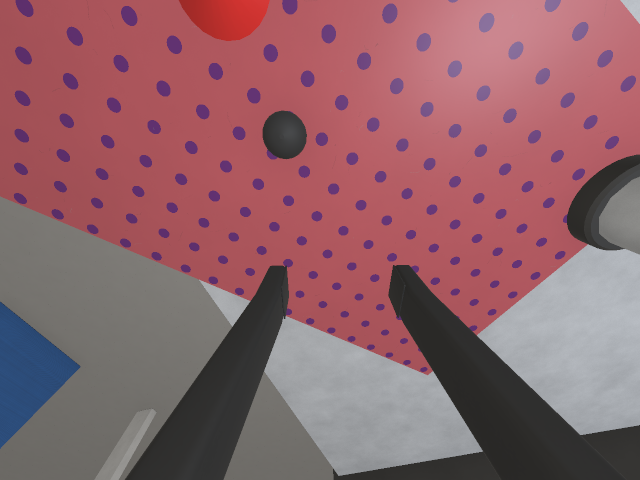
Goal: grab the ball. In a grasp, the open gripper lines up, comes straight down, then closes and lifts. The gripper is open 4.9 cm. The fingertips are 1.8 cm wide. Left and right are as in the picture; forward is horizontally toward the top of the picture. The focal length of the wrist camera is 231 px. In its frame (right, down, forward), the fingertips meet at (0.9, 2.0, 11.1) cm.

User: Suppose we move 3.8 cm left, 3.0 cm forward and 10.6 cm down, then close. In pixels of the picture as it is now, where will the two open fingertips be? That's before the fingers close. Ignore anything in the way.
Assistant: (254, 175) and (313, 175)

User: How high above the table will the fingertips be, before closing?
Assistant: 2.2 cm

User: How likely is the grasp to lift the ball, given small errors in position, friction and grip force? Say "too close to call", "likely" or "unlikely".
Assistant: unlikely

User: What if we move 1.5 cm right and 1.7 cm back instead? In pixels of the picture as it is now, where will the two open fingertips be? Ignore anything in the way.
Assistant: (319, 308) and (415, 307)

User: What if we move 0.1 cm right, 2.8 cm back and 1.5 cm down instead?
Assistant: (295, 304) and (377, 304)

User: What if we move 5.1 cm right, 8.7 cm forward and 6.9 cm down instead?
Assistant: (380, 87) and (464, 87)

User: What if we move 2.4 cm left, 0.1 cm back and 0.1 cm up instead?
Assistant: (236, 285) and (339, 284)

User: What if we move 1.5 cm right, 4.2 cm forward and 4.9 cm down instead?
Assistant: (318, 172) and (401, 171)

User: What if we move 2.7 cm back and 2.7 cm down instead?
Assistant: (295, 290) and (372, 289)

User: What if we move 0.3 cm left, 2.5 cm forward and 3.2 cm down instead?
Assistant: (287, 209) and (375, 209)

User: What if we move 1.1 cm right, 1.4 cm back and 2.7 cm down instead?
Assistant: (311, 273) and (392, 272)
